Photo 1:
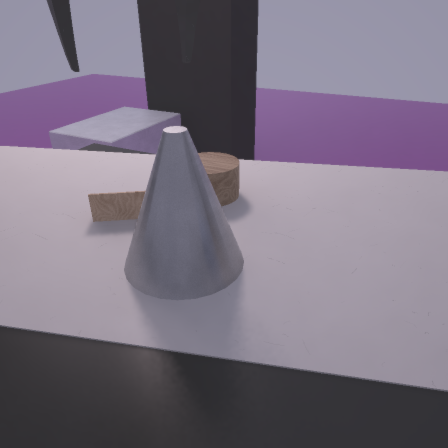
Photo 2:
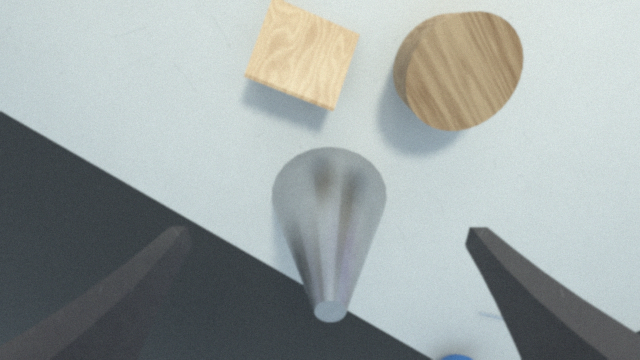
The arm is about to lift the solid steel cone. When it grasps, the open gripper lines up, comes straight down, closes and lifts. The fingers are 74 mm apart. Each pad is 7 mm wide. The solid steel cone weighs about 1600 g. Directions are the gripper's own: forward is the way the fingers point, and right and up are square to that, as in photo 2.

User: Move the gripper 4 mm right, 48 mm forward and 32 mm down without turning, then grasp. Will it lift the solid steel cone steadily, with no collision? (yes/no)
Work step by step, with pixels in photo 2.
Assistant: Open fingertips: [255, 225] and [415, 225]
Their height above the table: 74 mm
Way in: clear.
Between the pads: nothing. They close 15 mm to the side of it.
Answer: no
